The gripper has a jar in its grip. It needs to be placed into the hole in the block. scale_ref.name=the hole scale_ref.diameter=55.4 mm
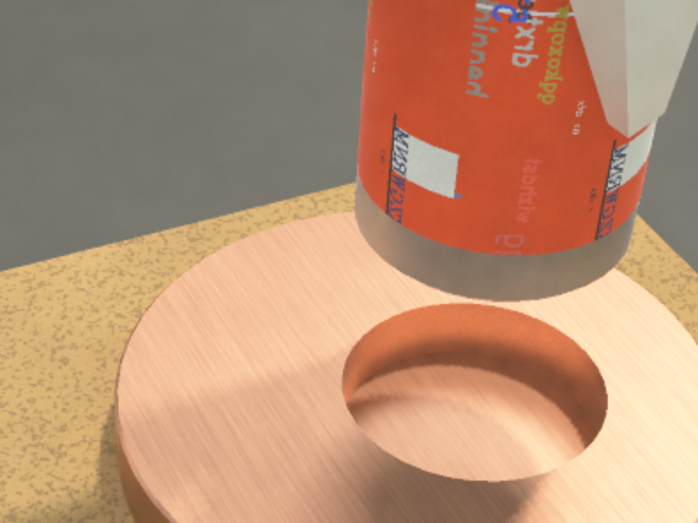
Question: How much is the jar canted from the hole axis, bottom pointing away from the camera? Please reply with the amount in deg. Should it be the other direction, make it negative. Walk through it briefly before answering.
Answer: If it were straight, the jar would be seen about 54° from end-on
It's seen about 54° from end-on
Its top leans 54 - 54 = 0°
Final answer: 0

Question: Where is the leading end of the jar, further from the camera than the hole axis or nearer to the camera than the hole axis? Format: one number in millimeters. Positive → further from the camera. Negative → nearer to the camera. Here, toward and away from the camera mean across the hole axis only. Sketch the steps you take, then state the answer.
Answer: Bottom at [491, 221], hole at [474, 386]
Gap along the axis ≈ 38.6 mm
Pushed straight in, it lands at [470, 370]
Its miss has a component of 16.2 px further from the camera
Scale that way ≈ 3.14 px/mm
Offset = 16.2 / 3.14 = 5.2 mm
Final answer: +5.2

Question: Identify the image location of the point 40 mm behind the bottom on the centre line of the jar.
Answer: [516, 40]

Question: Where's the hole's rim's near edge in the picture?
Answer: [461, 479]

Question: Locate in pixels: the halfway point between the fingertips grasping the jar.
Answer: [525, 46]

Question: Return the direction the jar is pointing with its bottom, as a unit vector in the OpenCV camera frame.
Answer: [-0.02, 0.73, 0.69]

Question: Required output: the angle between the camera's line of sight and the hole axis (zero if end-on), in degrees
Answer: 49 degrees

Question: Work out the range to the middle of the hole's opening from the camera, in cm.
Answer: 34.9 cm

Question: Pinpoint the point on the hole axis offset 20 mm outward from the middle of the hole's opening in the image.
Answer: [484, 312]

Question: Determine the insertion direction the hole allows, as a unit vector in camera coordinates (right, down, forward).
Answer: [-0.02, 0.73, 0.69]
